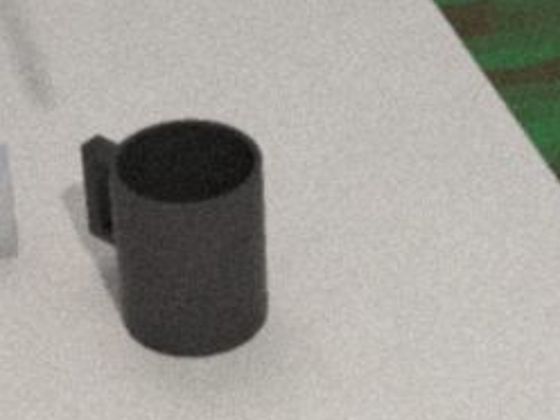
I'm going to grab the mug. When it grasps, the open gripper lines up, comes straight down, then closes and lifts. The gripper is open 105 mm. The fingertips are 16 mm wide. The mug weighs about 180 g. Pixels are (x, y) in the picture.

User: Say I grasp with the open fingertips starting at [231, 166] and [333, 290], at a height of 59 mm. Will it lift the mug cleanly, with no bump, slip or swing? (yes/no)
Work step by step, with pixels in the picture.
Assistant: Way in: a finger hits the mug at [213, 124].
Answer: no
